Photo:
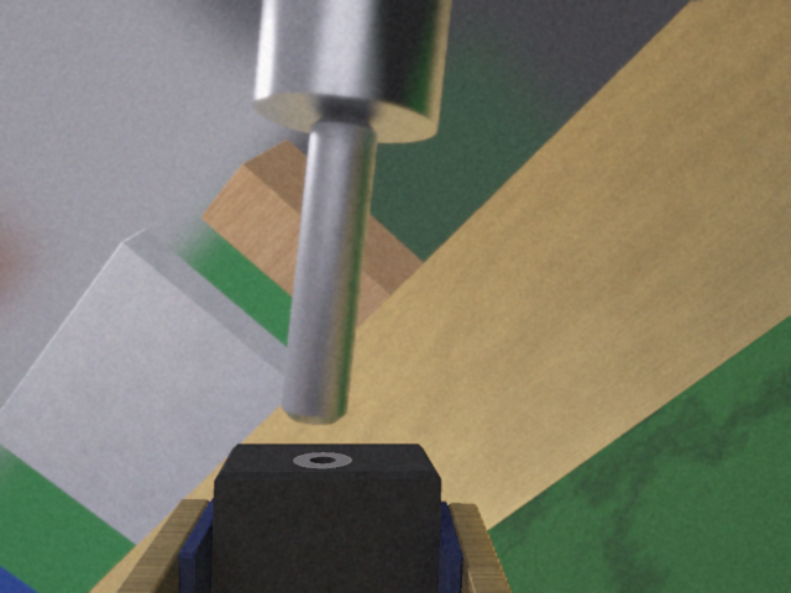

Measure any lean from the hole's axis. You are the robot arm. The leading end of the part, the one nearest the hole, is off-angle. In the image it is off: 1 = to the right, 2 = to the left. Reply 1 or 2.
2

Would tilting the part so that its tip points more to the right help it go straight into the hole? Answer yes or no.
yes

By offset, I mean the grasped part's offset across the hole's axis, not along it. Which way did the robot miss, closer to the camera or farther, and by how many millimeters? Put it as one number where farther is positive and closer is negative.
-65.8 mm

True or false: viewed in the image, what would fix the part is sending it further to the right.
True

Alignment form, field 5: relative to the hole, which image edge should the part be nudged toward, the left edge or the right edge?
Right edge

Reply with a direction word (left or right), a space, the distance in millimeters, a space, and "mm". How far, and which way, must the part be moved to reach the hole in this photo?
right 0.9 mm
